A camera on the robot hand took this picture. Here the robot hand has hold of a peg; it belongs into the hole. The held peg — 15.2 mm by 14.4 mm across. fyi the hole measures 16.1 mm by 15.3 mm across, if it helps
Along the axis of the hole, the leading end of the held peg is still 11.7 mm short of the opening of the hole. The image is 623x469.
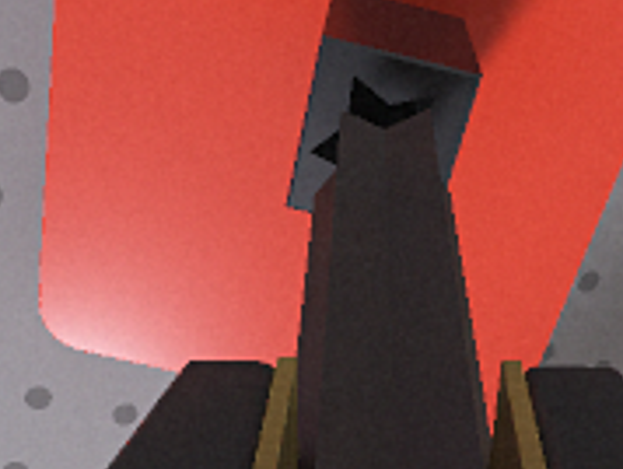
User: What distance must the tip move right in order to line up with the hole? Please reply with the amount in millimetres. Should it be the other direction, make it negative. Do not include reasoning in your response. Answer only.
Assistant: 0
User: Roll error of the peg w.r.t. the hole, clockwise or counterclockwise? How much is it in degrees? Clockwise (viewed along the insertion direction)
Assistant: counterclockwise, 13°
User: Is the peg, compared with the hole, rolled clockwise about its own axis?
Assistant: no
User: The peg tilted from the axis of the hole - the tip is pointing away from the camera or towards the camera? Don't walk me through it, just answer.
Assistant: towards
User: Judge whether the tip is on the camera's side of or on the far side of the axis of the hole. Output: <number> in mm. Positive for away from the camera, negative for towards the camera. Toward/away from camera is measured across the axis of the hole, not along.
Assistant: -1
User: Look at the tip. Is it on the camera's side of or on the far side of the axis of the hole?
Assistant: camera's side
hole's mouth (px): (379, 145)
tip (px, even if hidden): (383, 169)
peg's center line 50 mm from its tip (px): (389, 412)
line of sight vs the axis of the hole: 15°
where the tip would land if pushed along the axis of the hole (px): (383, 139)
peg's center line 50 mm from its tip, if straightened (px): (381, 384)
